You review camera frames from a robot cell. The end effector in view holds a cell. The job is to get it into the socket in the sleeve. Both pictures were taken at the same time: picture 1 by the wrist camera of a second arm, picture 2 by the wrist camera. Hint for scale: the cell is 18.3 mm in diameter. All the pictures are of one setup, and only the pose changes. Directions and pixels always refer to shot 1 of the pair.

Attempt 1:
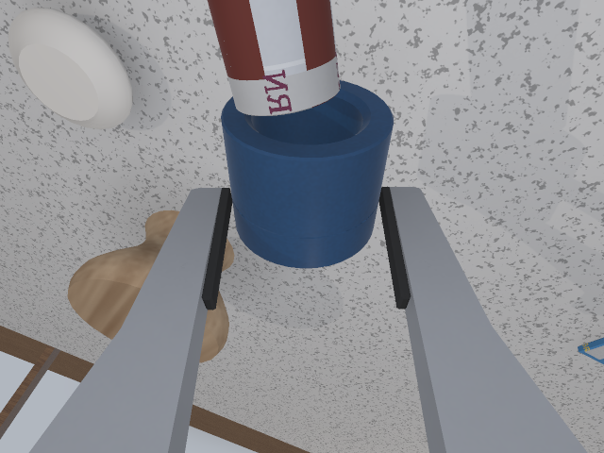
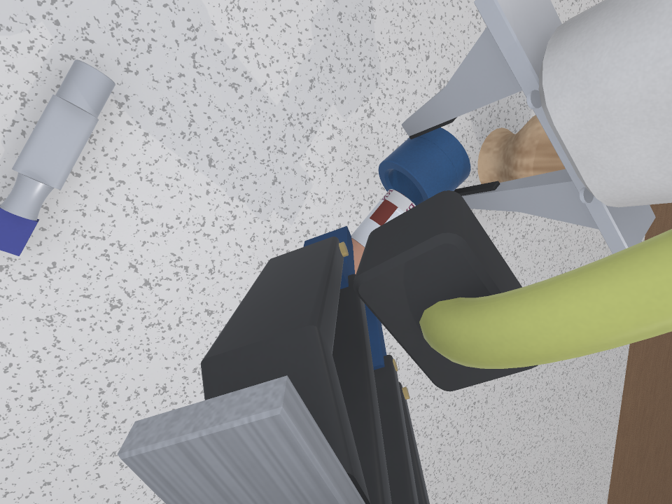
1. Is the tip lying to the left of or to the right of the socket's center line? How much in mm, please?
left, 3.6 mm

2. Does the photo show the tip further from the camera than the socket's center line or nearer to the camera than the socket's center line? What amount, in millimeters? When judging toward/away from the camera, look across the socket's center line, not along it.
nearer, 3.7 mm
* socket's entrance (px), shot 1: (307, 110)
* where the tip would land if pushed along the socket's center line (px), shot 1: (288, 120)
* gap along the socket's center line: 4.3 mm

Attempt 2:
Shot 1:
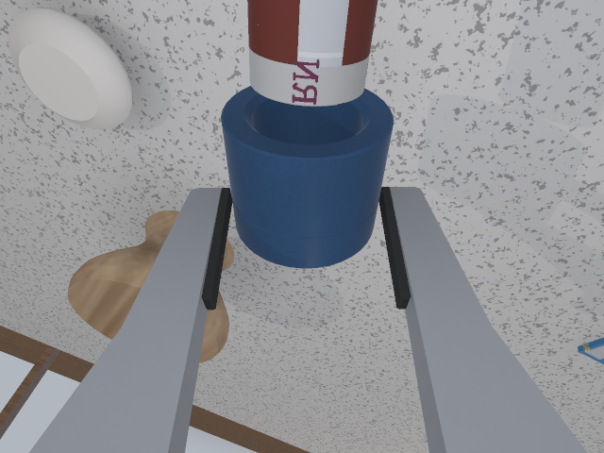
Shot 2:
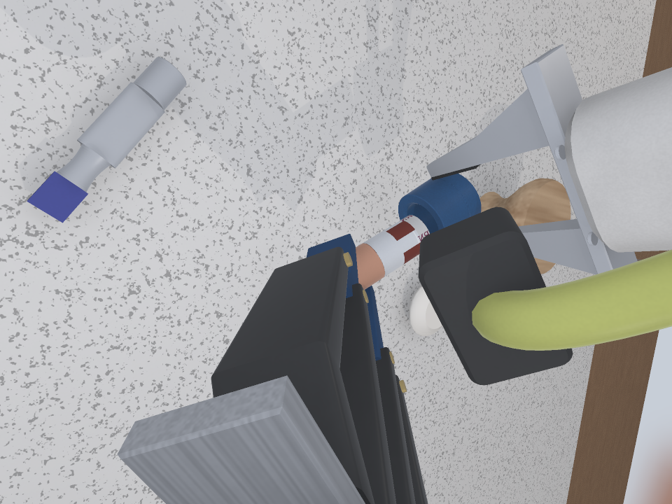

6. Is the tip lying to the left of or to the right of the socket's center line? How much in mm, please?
left, 0.2 mm

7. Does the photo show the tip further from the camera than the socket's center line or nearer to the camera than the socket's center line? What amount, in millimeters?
nearer, 6.9 mm
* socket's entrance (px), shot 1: (307, 110)
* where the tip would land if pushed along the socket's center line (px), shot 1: (306, 129)
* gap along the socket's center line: 8.0 mm

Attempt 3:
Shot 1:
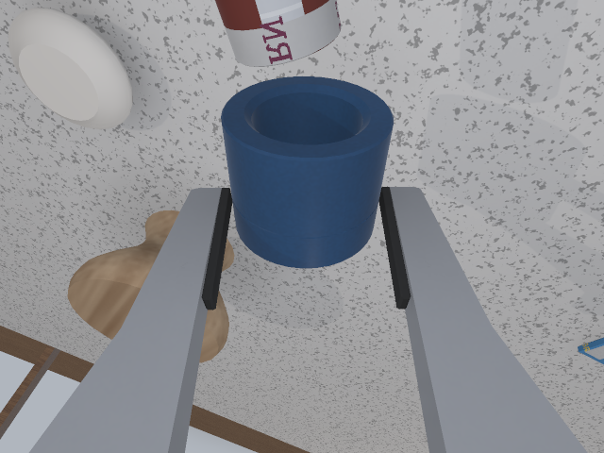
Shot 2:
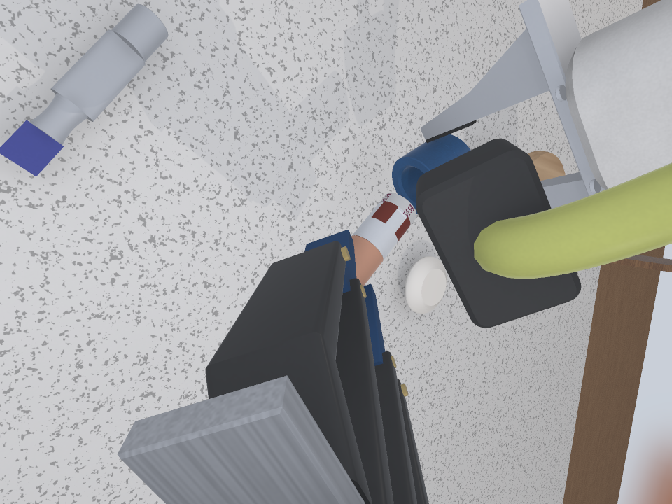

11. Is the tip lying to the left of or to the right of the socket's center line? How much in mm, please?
left, 3.6 mm

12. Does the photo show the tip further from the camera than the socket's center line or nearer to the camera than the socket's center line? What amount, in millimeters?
further, 0.8 mm
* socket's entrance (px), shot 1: (307, 110)
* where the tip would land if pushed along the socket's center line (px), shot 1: (288, 108)
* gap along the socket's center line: 11.8 mm

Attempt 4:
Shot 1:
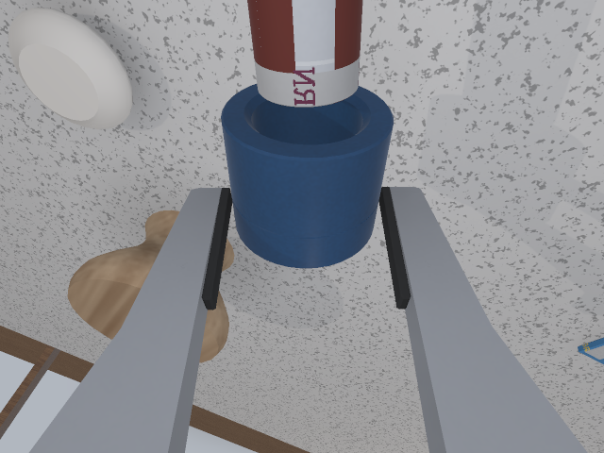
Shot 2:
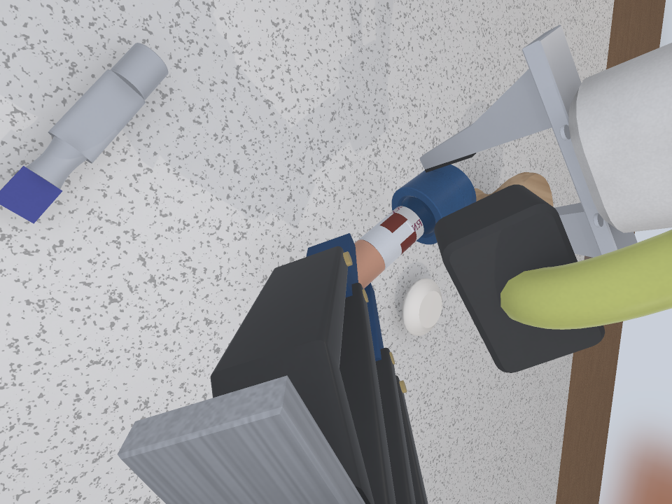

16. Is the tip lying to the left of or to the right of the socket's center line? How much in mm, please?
0.0 mm

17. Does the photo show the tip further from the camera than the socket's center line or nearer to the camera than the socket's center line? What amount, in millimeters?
further, 1.2 mm
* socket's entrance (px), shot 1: (307, 110)
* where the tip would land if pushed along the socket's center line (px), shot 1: (307, 107)
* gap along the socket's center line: 4.1 mm

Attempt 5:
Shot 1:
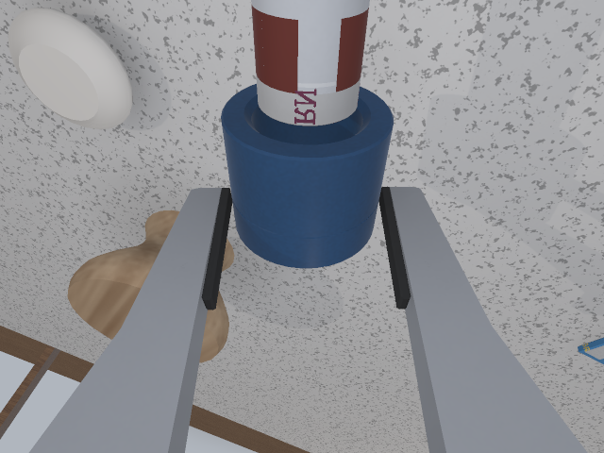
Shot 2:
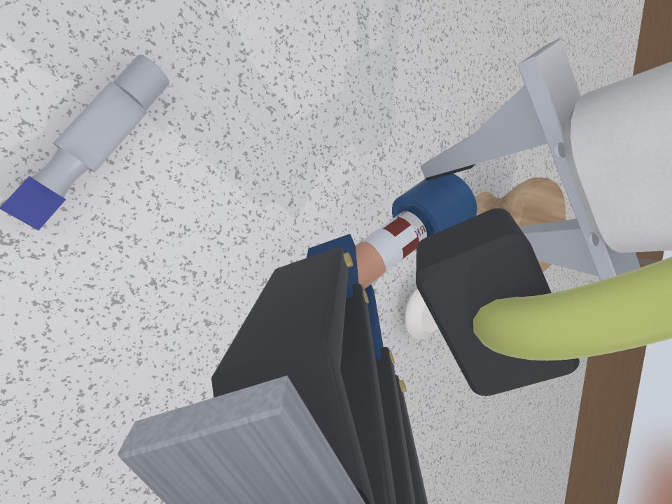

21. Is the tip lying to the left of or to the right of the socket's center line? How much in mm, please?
0.0 mm

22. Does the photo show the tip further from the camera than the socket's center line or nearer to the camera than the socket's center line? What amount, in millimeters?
0.0 mm
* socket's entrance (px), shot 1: (307, 110)
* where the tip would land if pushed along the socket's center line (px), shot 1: (307, 110)
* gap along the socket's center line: 1.6 mm
